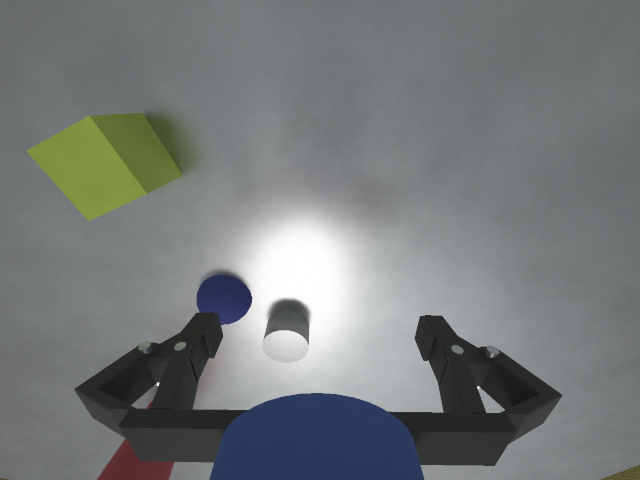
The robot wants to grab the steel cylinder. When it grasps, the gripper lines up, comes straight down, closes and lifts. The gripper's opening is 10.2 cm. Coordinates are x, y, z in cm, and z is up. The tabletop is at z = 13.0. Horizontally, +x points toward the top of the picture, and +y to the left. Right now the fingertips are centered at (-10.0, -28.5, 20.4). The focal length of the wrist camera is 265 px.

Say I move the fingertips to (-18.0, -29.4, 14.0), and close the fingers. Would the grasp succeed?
No

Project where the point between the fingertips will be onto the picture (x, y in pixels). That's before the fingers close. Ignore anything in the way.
(330, 338)
